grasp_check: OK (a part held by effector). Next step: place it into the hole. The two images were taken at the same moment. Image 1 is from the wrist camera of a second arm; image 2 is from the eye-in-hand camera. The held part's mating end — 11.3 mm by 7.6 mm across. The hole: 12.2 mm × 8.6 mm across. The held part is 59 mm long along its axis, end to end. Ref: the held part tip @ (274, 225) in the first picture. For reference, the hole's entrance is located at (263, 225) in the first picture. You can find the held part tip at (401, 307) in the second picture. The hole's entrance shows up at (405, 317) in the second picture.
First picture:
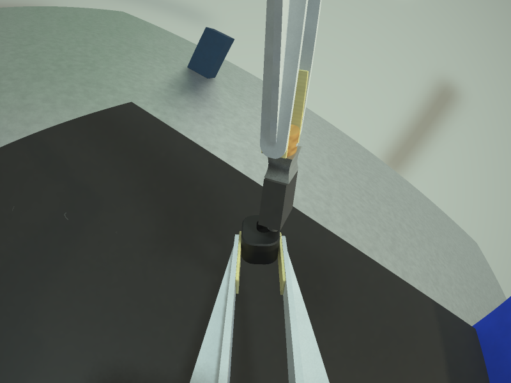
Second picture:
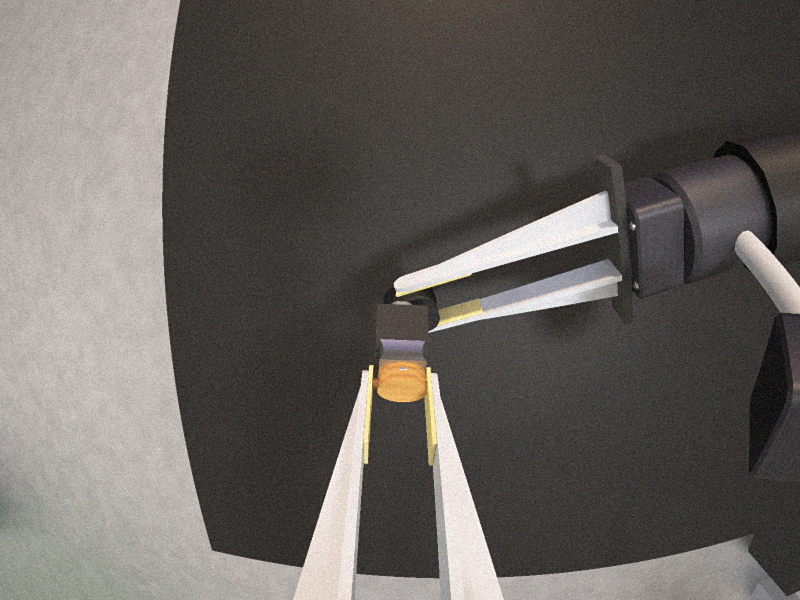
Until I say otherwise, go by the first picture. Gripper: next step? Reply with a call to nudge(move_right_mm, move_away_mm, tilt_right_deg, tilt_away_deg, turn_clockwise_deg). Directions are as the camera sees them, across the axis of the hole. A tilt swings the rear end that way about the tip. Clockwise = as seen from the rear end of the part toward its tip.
nudge(-6.4, -0.5, -2, -1, -23)
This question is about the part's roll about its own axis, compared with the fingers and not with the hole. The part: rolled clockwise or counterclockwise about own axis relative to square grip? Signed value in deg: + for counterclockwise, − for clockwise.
0
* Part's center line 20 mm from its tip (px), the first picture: (278, 197)
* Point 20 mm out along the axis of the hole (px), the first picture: (265, 198)
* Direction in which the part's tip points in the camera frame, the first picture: [-0.07, 0.84, 0.54]
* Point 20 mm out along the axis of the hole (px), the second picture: (407, 342)
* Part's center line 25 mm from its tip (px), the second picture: (401, 337)
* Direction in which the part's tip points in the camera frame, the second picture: [0.00, -0.51, 0.86]
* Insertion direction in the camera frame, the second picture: [-0.02, -0.53, 0.85]
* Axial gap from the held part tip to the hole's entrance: 0.0003 m
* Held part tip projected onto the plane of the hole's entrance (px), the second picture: (401, 307)
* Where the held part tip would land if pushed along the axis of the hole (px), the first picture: (274, 226)
